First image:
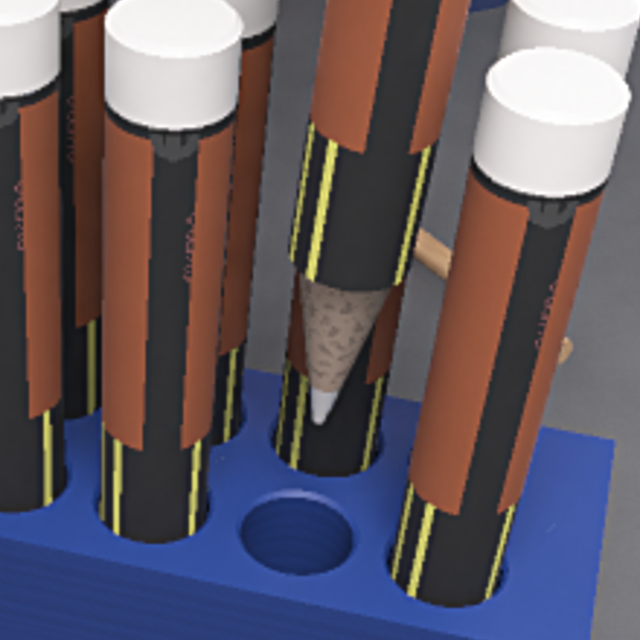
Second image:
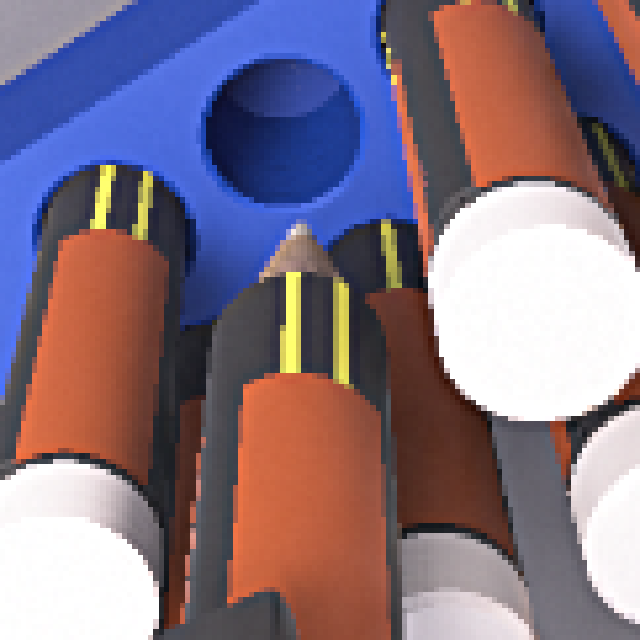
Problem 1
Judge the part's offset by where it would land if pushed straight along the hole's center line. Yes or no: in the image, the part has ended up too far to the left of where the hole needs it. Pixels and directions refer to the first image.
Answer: No
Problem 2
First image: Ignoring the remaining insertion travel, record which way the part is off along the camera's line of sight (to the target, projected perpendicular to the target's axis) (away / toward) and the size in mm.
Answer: Away, 4.1 mm
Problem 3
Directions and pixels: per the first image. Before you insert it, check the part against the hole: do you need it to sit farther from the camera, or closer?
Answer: Closer
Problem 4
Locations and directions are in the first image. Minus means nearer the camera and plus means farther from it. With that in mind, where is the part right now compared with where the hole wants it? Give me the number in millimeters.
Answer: +4.1 mm
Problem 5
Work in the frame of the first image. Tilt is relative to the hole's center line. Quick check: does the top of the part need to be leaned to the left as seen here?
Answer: Yes.
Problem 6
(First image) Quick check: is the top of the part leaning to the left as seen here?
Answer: No.
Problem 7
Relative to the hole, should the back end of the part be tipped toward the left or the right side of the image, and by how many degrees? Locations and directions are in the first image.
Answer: Toward the left side, 2 degrees
